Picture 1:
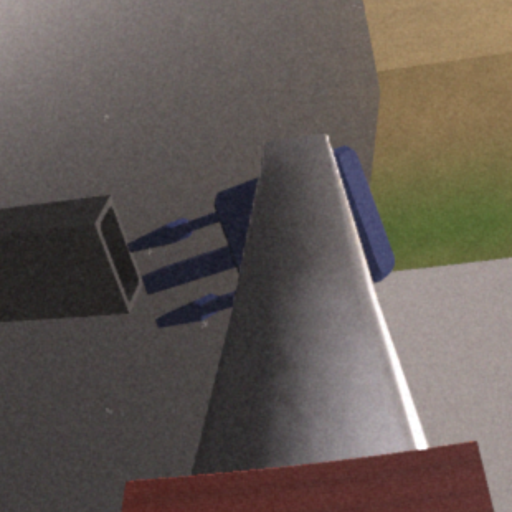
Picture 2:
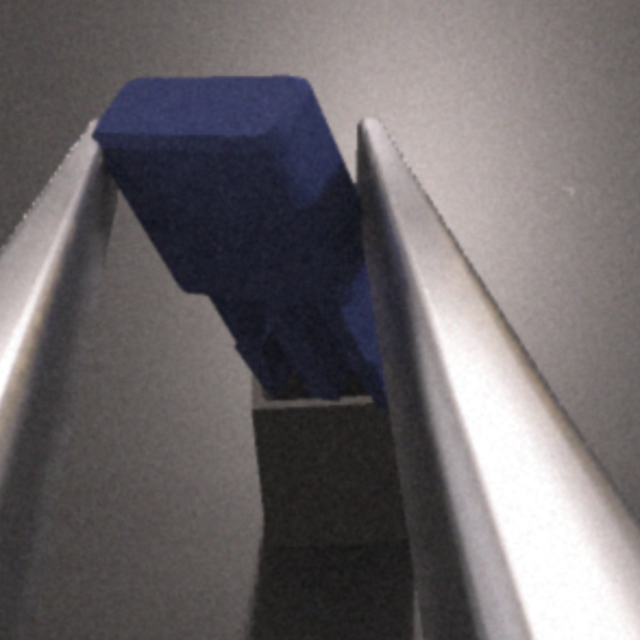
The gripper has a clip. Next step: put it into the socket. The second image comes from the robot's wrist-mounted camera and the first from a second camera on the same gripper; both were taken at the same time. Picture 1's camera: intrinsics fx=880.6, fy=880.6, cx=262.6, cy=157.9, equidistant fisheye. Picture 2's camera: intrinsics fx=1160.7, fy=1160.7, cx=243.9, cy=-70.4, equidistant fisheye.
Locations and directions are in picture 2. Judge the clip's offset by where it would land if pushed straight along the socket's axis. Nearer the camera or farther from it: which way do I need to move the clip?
Farther from it.

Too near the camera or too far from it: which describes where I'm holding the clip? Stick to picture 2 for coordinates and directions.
Too near the camera.

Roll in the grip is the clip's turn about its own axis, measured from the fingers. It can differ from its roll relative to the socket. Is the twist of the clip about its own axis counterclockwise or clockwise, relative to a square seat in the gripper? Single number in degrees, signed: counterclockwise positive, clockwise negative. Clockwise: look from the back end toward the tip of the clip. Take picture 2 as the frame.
-25

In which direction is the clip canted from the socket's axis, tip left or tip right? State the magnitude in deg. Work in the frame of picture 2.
right, 16°

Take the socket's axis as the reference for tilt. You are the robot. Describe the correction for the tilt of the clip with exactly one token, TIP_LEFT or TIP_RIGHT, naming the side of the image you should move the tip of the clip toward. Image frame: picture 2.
TIP_LEFT

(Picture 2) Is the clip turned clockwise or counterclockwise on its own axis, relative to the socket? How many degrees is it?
clockwise, 25°

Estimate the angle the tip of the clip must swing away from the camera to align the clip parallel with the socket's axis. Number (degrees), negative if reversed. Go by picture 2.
-6

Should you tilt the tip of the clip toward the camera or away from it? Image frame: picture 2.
toward
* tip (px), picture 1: (153, 281)
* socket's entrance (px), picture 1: (120, 254)
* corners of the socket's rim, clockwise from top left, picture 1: (111, 203), (139, 281), (129, 304), (98, 225)
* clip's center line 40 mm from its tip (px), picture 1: (353, 215)
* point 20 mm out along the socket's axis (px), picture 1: (220, 244)
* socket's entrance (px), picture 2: (334, 376)
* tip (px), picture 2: (337, 378)
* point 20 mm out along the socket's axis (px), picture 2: (328, 255)
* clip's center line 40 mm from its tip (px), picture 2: (203, 125)
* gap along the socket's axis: 9 mm
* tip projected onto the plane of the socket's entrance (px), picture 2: (339, 430)
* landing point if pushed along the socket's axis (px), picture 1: (106, 285)
